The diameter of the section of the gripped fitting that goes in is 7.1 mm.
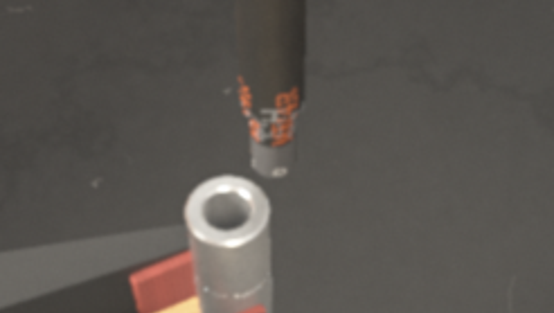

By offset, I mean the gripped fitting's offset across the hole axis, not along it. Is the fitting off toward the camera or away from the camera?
away from the camera

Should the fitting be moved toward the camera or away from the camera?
toward the camera

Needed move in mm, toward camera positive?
7.5 mm

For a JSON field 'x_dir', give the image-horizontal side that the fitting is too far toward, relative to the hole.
right

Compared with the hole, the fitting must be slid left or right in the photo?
Left

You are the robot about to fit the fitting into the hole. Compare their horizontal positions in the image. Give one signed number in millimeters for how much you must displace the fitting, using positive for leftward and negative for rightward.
+7.9 mm
